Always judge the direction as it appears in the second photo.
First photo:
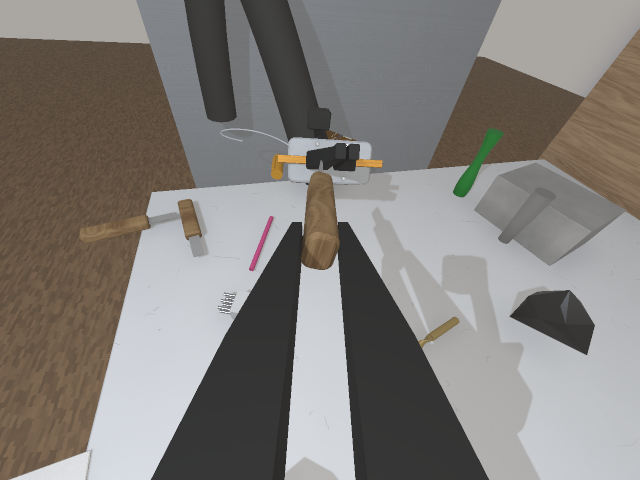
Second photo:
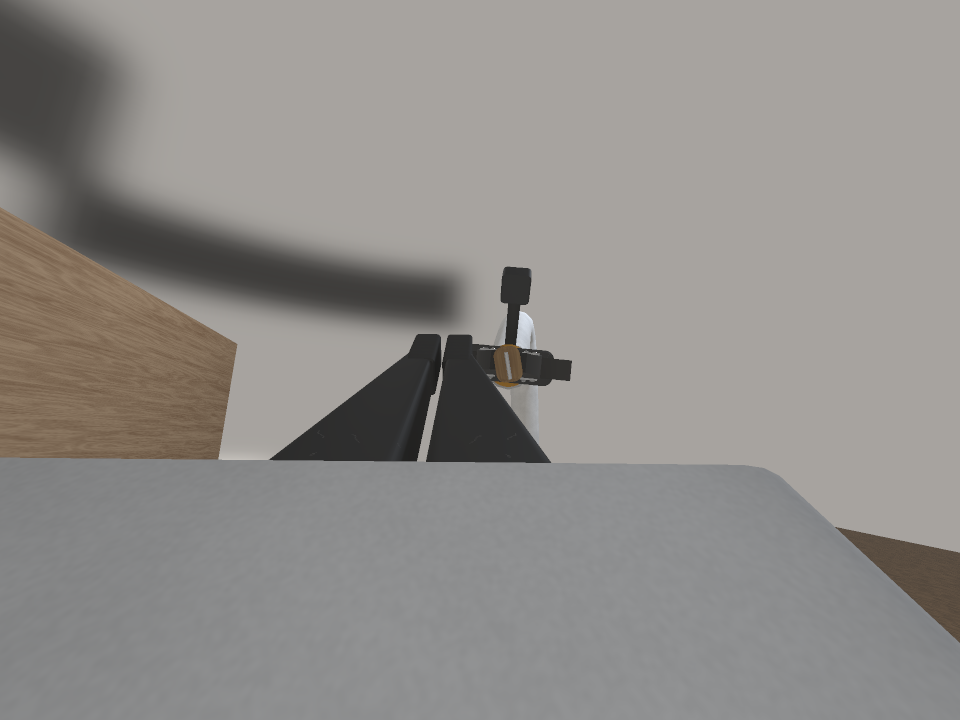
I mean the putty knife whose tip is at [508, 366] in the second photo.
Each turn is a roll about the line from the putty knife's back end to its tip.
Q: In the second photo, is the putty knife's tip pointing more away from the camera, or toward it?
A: Toward
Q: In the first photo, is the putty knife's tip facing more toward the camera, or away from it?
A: Away
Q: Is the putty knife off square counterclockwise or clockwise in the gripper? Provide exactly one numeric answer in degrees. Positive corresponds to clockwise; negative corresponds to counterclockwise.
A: -15
